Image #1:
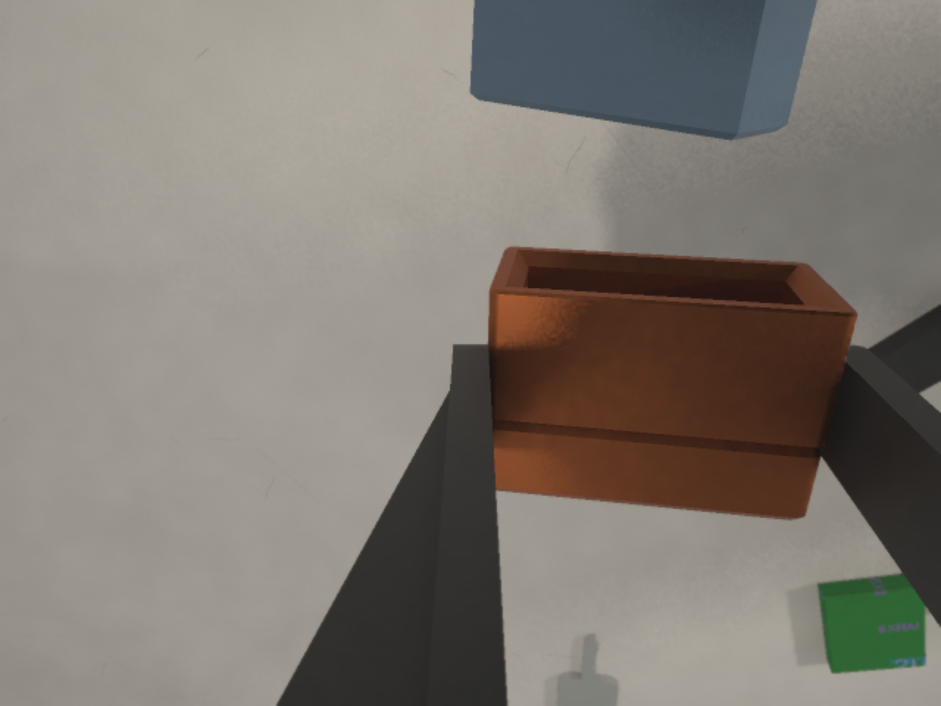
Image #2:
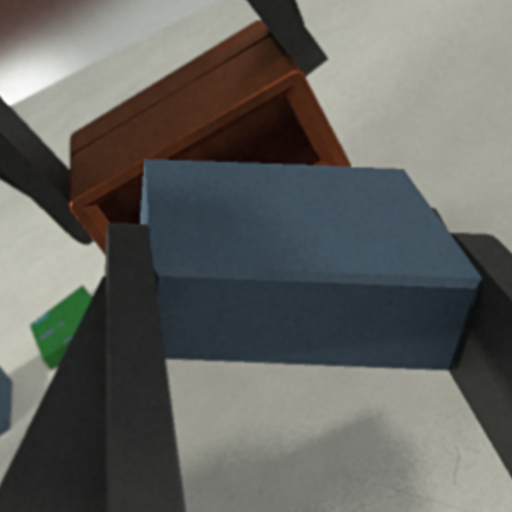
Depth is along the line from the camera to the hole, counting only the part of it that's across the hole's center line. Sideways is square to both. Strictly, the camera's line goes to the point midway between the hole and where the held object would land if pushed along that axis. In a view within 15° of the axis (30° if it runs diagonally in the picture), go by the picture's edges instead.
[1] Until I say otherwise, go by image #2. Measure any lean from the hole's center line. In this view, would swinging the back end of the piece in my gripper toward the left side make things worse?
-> Yes

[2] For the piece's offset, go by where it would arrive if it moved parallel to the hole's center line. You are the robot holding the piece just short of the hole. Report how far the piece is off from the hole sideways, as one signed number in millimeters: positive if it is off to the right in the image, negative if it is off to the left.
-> +7.8 mm

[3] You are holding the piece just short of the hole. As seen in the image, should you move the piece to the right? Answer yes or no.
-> No

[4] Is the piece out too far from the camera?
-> No

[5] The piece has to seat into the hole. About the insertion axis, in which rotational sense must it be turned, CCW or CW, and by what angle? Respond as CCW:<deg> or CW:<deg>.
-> CCW:34

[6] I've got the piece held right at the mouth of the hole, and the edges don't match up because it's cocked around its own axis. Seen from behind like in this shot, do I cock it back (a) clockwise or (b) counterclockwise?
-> b
